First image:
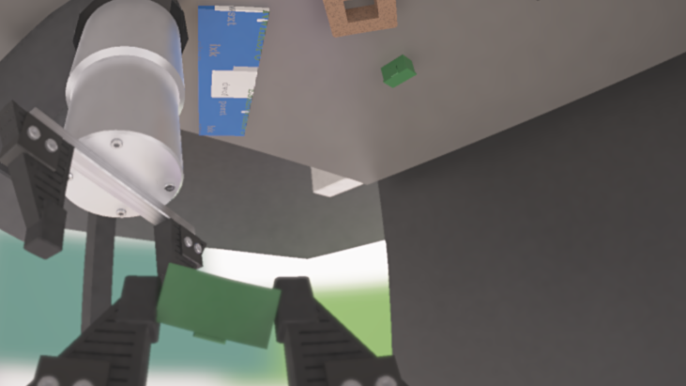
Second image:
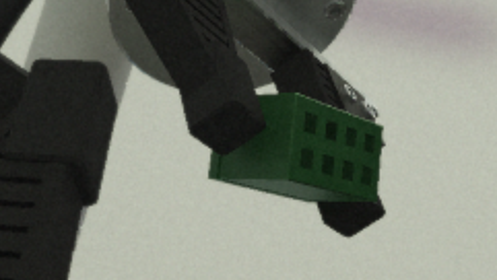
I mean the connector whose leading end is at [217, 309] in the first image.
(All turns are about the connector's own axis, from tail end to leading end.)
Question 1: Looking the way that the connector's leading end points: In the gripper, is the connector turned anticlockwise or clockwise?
clockwise
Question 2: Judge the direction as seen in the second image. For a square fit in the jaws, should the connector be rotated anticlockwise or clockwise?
clockwise
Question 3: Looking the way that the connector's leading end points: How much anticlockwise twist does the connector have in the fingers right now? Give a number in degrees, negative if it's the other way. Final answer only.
-14
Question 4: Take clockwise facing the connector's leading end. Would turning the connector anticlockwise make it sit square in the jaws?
no
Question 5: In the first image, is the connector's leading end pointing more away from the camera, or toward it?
away
